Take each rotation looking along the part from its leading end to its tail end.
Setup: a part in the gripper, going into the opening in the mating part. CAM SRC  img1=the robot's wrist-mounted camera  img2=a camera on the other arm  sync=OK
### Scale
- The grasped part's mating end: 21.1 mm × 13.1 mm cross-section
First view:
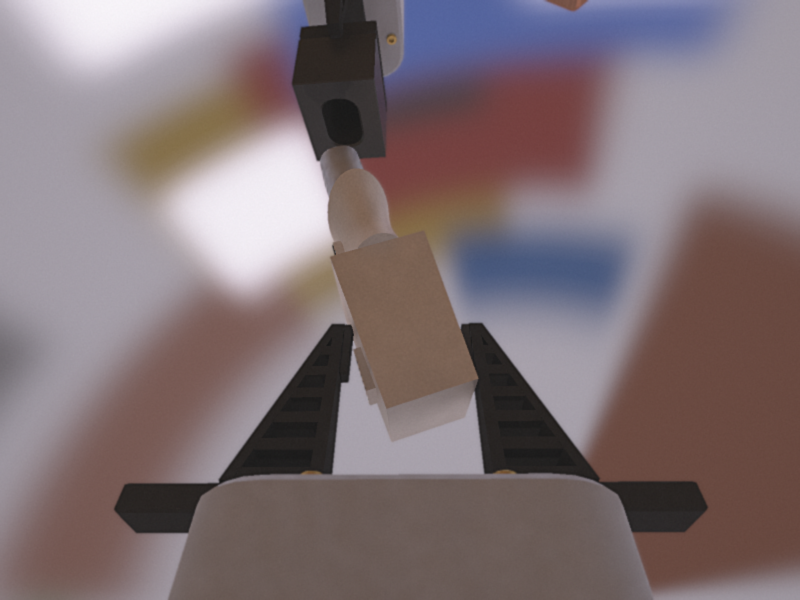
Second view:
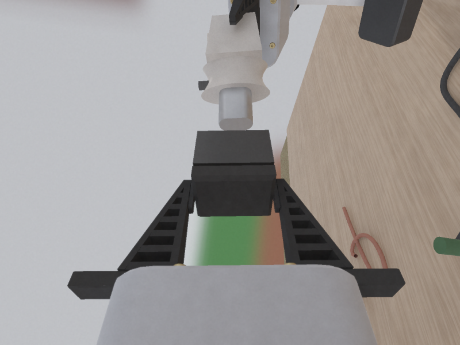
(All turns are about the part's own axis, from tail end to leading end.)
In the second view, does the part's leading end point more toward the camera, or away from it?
Toward

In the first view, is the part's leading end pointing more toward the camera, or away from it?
Away
